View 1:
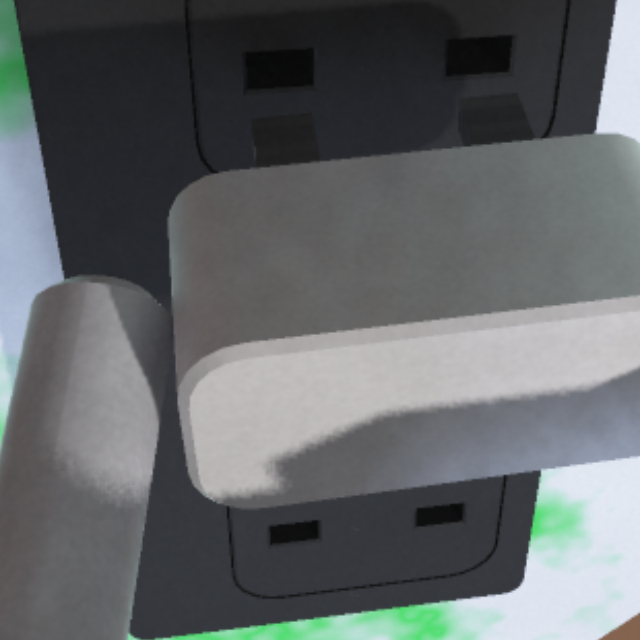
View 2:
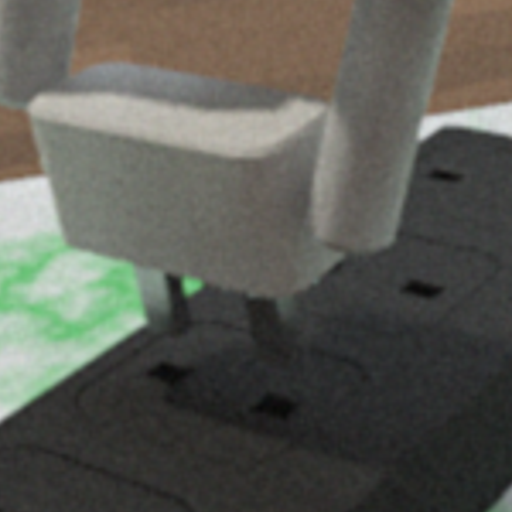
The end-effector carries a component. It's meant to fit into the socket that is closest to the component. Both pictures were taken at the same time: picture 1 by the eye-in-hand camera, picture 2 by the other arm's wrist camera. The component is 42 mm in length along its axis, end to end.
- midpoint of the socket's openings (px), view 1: (381, 64)
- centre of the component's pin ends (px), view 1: (385, 118)
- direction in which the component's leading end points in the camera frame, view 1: [-0.18, -0.62, 0.76]
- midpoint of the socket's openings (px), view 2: (220, 387)
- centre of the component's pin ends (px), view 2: (224, 345)
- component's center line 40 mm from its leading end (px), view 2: (178, 113)
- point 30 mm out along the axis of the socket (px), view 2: (193, 220)
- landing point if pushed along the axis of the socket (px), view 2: (230, 383)
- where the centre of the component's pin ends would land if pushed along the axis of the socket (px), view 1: (375, 77)
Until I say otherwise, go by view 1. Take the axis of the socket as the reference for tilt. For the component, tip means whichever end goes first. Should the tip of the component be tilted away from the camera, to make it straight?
No
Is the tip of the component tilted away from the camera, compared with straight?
Yes
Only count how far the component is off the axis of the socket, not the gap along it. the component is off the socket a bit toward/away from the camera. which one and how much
away, 1.5 mm
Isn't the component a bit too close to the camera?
No
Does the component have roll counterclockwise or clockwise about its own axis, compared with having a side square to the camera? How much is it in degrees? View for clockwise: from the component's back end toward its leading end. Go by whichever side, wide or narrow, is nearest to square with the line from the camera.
clockwise, 12°
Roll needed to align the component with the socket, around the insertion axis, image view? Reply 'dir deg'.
cw 2
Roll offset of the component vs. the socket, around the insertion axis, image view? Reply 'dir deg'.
ccw 2
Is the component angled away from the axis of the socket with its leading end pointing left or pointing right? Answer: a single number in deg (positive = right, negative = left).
-1
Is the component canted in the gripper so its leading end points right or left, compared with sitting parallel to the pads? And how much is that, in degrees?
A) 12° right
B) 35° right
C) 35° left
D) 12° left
D
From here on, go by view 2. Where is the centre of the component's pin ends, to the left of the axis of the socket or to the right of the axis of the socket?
right
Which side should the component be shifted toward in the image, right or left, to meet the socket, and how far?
Left, 1.6 mm
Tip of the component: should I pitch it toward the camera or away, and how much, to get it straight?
Toward, 2°
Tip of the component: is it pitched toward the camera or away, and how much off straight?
Away, 2°
